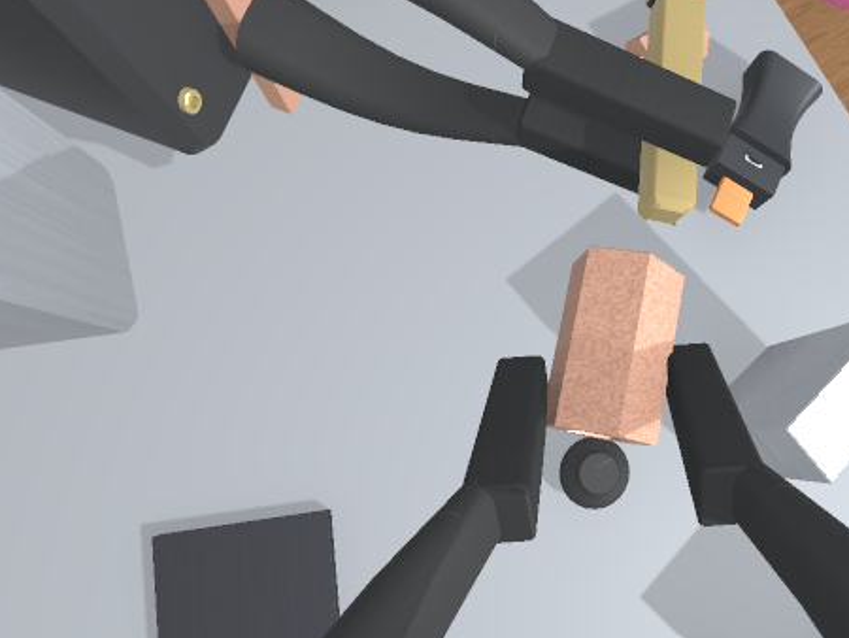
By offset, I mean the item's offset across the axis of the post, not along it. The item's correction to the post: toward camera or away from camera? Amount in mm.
Away from camera, 3.2 mm.
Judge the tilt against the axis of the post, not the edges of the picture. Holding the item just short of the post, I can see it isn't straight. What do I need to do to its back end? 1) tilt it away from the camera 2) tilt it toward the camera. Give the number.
1
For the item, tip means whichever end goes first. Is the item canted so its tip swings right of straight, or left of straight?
Right
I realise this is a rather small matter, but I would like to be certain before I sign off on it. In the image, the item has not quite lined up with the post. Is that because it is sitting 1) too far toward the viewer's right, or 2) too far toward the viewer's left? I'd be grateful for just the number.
2
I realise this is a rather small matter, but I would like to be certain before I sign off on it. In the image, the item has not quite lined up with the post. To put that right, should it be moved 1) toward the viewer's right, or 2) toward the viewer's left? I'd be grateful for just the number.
1
